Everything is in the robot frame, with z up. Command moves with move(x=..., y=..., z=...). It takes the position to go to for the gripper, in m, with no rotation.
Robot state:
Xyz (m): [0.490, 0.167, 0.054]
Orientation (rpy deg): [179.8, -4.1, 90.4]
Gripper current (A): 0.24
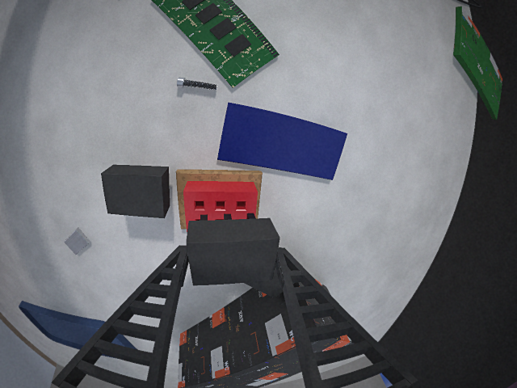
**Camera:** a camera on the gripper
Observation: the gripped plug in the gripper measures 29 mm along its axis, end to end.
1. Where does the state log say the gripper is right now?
[0.490, 0.167, 0.054]

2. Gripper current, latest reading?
0.24 A

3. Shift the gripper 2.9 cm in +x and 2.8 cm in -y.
move(x=0.519, y=0.139, z=0.054)

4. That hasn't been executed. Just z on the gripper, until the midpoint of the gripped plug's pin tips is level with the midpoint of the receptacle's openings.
move(x=0.490, y=0.167, z=0.041)
